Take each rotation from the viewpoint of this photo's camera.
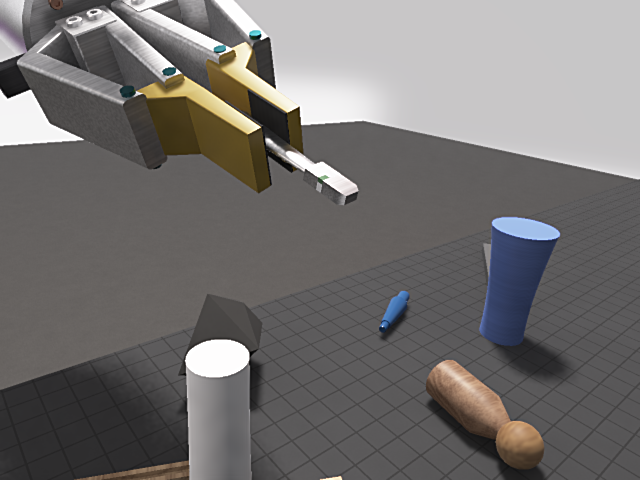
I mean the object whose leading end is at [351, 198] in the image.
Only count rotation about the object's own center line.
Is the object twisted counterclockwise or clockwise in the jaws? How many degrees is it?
Clockwise, 15.1°
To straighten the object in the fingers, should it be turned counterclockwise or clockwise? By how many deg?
Counterclockwise, 15.1°
